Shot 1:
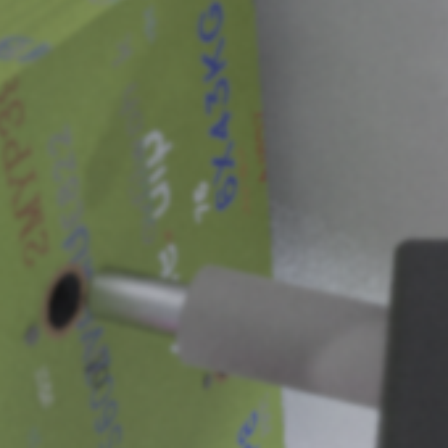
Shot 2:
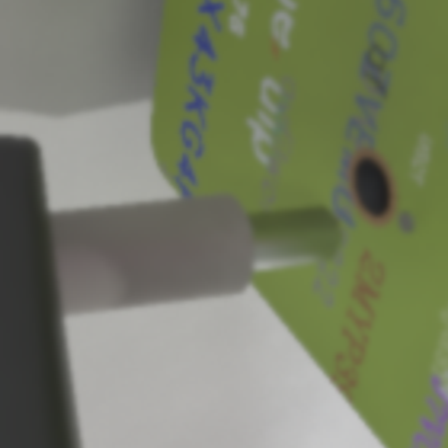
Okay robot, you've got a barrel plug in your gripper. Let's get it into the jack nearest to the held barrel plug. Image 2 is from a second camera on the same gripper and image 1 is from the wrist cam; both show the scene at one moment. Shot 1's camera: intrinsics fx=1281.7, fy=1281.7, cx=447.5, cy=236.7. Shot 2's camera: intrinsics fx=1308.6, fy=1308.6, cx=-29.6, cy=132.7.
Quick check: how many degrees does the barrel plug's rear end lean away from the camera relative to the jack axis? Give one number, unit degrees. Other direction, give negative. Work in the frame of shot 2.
1.2

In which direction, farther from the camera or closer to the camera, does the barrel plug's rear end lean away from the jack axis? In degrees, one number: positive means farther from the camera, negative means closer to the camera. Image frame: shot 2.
1.2

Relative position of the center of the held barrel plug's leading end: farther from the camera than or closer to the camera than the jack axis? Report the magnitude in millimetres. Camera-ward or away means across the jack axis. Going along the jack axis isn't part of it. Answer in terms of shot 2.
2 mm farther

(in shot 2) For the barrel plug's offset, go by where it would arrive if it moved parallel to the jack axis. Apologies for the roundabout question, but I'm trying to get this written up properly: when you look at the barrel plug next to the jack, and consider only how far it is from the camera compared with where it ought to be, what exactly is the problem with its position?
It's too far from the camera
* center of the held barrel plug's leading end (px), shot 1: (93, 289)
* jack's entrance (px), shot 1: (64, 301)
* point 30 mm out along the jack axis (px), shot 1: (336, 370)
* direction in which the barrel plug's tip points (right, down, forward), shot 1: [-0.96, -0.21, 0.16]
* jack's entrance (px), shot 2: (372, 187)
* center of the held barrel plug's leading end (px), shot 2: (331, 232)
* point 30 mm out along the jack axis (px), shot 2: (96, 248)
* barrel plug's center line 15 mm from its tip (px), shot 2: (192, 248)
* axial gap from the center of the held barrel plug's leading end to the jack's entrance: 5 mm
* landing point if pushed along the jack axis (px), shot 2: (372, 222)
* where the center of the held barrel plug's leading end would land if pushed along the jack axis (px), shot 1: (52, 279)
